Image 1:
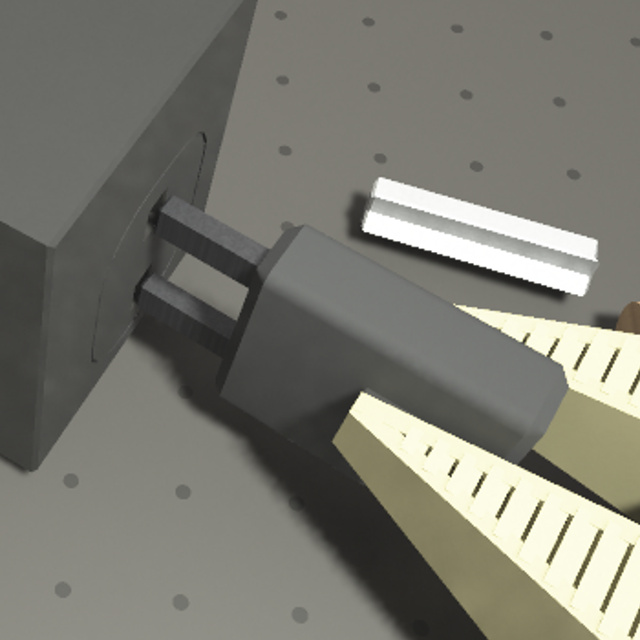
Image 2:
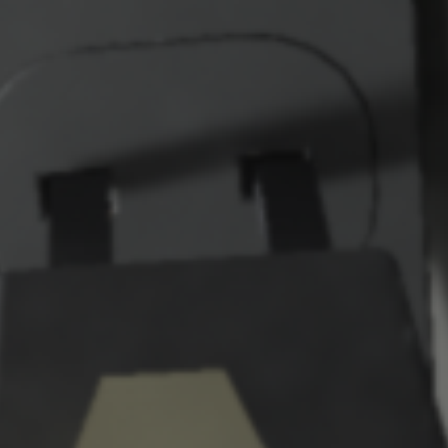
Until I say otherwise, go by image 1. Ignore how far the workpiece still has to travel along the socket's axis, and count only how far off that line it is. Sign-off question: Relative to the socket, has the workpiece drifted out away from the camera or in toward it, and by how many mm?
Out away from the camera, 1 mm
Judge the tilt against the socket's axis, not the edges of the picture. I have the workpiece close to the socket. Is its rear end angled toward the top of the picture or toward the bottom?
Bottom
